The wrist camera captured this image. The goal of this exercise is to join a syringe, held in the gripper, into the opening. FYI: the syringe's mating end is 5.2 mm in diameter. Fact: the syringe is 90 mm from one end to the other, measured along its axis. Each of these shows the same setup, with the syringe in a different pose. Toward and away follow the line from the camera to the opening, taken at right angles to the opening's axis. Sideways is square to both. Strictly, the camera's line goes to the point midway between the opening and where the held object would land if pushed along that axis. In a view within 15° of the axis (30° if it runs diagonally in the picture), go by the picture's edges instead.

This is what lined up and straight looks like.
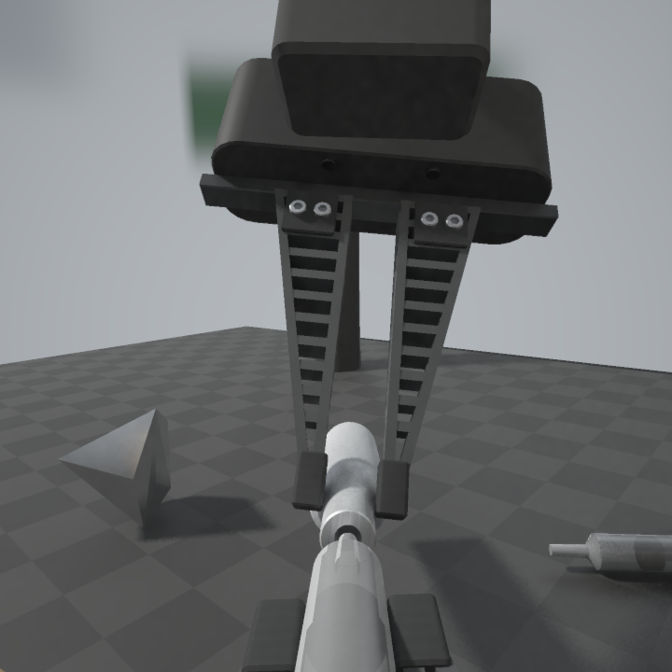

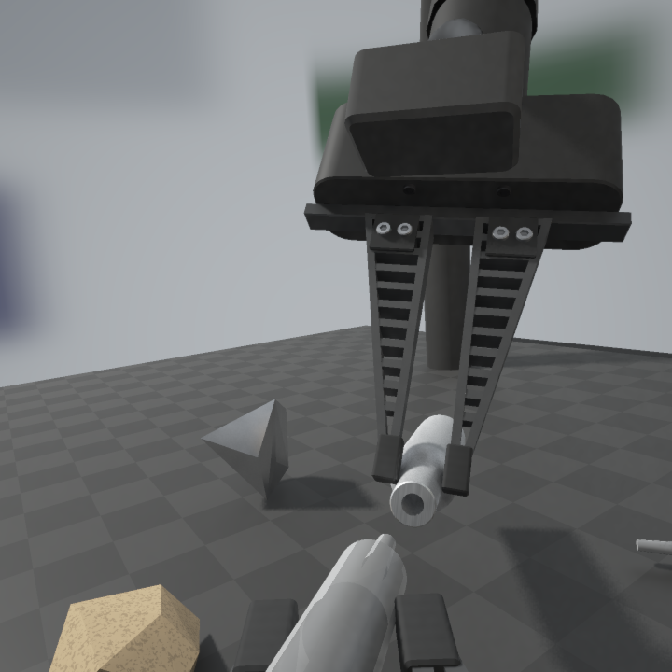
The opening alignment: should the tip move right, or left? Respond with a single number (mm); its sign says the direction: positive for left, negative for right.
-1.9
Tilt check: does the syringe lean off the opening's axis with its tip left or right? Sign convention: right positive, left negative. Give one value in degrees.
0

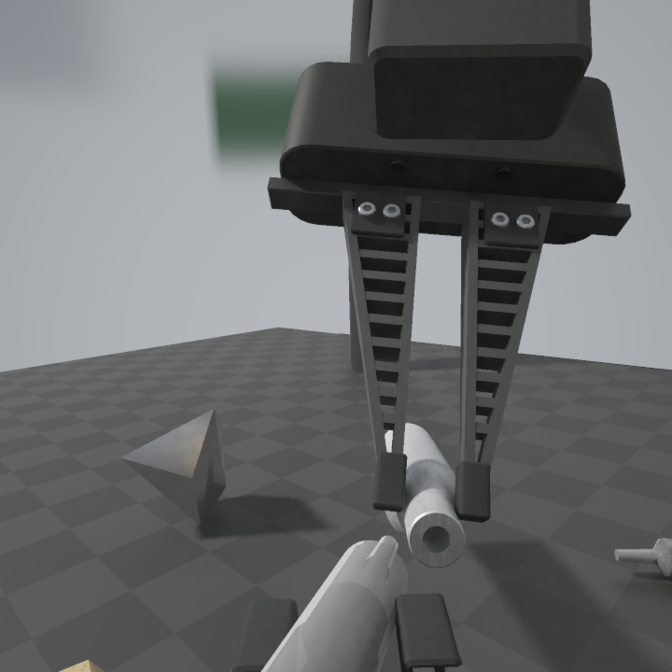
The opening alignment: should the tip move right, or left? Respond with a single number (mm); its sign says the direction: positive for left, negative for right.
-10.8
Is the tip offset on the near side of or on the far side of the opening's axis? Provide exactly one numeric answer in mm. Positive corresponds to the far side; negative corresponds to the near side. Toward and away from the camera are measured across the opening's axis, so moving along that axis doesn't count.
-2.3
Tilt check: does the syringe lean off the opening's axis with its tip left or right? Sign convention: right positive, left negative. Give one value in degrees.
11

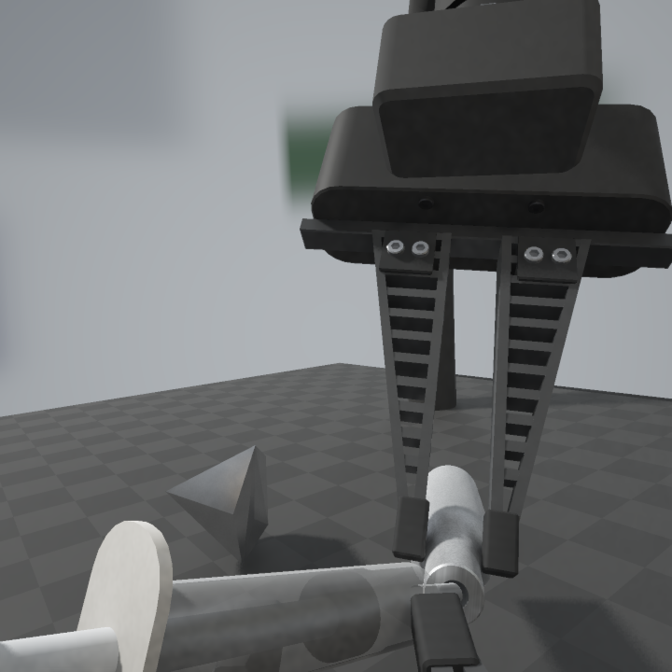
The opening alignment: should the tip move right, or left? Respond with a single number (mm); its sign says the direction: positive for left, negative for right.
0.0
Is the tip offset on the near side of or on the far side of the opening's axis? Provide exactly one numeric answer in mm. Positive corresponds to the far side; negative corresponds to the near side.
-1.6
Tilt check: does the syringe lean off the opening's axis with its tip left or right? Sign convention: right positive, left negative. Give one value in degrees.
29

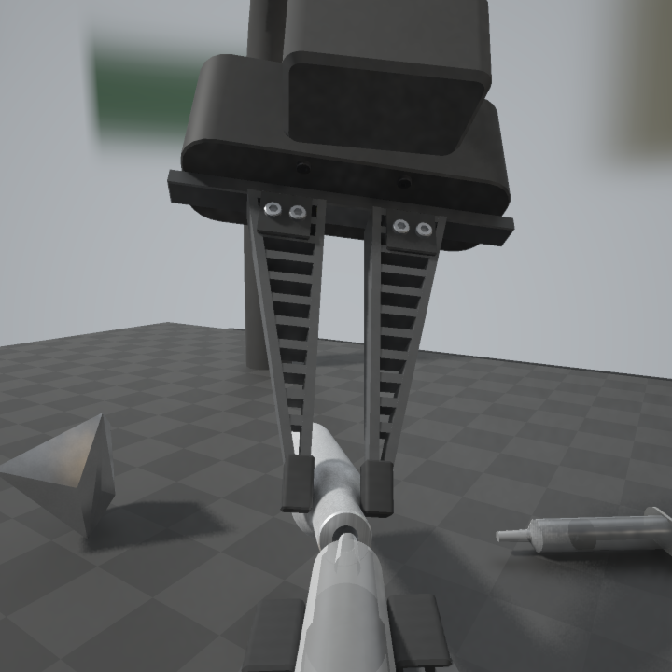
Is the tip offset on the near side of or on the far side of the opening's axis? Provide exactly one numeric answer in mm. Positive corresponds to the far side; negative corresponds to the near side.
-1.3
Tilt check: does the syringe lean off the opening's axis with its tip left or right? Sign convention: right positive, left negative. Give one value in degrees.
8

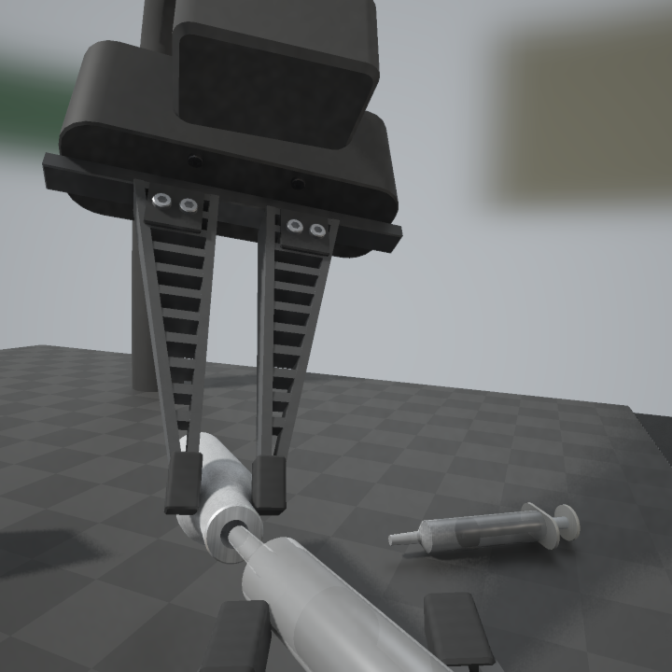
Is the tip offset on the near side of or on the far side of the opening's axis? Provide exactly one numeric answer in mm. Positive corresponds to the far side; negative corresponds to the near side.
-1.1
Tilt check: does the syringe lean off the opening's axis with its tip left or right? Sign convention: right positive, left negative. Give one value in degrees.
-10

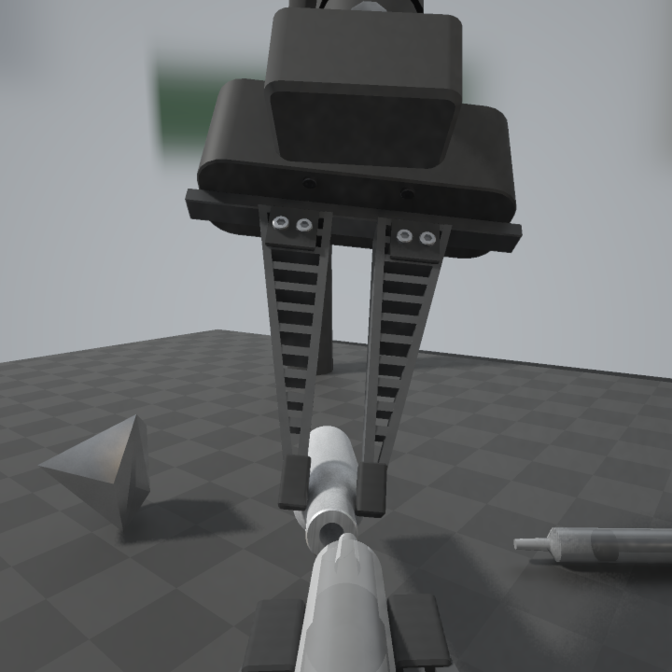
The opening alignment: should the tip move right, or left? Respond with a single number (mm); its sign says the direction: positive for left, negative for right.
3.6
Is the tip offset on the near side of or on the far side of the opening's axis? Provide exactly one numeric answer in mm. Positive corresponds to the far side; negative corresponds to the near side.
-2.4
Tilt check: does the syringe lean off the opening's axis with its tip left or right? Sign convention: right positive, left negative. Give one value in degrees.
3
